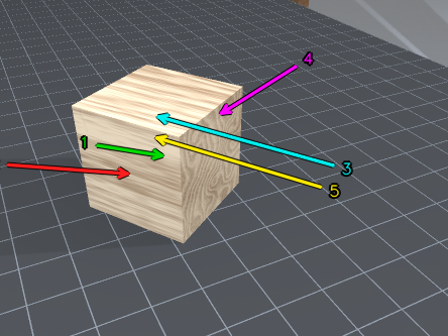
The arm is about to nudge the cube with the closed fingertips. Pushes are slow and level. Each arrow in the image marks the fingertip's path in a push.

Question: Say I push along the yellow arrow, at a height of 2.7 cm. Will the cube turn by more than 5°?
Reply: No.
